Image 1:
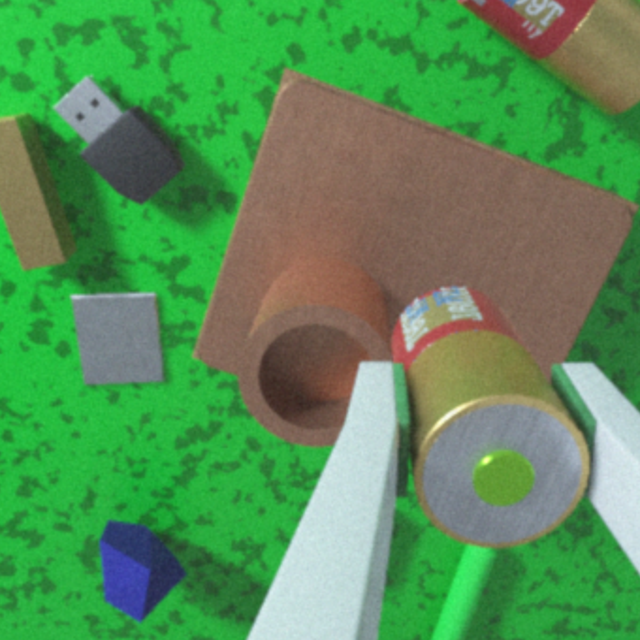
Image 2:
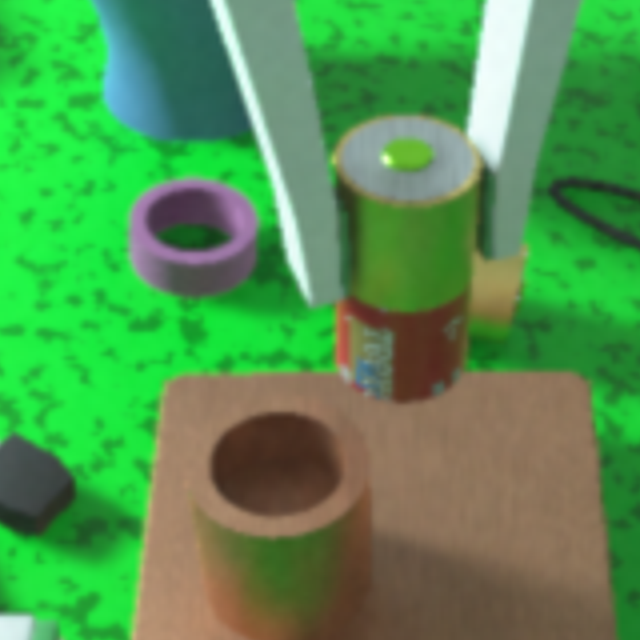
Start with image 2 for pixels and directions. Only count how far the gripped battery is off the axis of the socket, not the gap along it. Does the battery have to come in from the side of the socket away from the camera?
Yes
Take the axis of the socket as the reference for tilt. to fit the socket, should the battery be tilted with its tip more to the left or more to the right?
right
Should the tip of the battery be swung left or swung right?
It should be swung right.
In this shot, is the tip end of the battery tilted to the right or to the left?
It's tilted to the left.
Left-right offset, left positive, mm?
-25.0 mm
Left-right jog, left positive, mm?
25.0 mm
